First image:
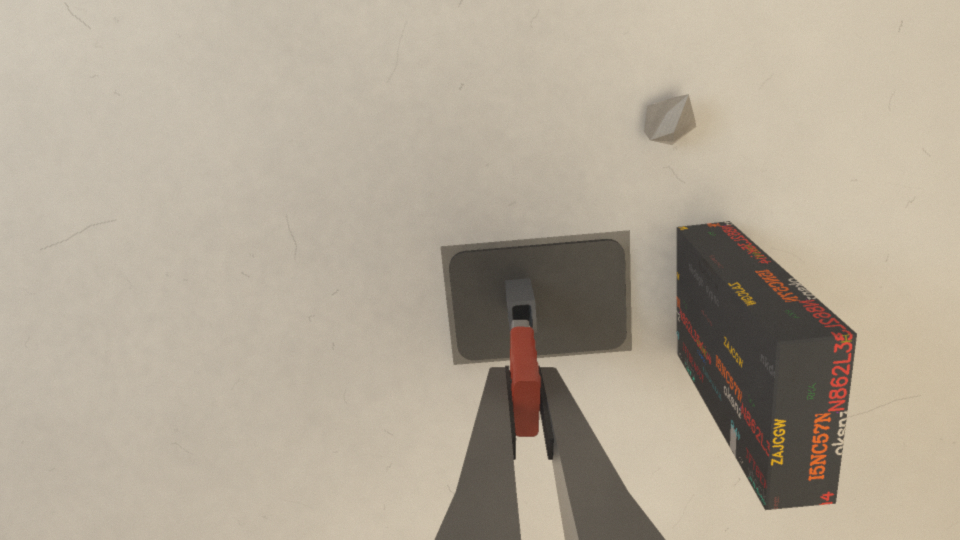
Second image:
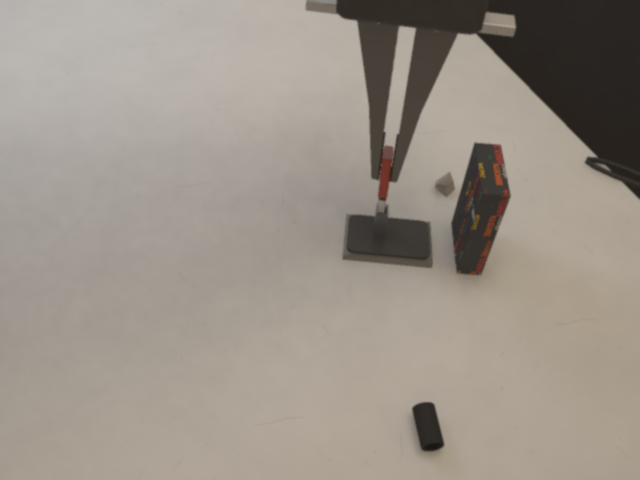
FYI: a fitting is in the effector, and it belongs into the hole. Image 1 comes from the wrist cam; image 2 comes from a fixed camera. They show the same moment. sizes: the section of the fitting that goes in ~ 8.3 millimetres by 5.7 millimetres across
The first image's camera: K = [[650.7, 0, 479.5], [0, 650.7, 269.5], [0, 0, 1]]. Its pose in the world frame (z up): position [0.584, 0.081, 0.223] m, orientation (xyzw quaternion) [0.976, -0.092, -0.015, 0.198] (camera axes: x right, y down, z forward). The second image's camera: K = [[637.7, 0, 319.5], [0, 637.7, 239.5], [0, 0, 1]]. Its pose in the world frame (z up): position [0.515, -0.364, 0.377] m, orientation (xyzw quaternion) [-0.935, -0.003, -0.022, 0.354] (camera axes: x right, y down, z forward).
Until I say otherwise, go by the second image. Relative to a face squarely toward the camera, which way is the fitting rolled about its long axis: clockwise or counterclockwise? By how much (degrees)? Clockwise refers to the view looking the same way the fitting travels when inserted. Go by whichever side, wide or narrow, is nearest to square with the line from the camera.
Hard to tell from this view: somewhere between 22° clockwise and 12° counterclockwise. A closer look or another angle would help.
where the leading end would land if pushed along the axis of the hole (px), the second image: [380, 211]
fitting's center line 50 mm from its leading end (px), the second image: [387, 155]
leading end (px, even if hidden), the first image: [520, 331]
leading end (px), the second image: [381, 209]
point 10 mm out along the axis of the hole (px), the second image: [384, 199]
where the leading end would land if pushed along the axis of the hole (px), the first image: [519, 327]
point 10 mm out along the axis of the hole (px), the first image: [524, 329]
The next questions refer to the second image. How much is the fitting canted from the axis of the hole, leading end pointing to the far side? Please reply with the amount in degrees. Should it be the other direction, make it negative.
-1
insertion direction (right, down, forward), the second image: [-0.05, 0.73, 0.69]
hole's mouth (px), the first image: [522, 317]
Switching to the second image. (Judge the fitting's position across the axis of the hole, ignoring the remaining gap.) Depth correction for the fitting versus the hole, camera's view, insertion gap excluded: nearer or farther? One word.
farther
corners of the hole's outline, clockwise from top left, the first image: [512, 306], [530, 304], [532, 329], [514, 330]
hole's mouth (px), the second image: [382, 209]
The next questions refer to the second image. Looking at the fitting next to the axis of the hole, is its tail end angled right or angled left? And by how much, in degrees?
left, 1°
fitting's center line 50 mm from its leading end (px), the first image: [526, 404]
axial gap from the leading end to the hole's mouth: 2.9 mm
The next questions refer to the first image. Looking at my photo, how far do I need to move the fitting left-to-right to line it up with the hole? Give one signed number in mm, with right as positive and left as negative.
+1.5 mm
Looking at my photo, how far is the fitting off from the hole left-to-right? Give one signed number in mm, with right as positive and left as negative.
-1.5 mm
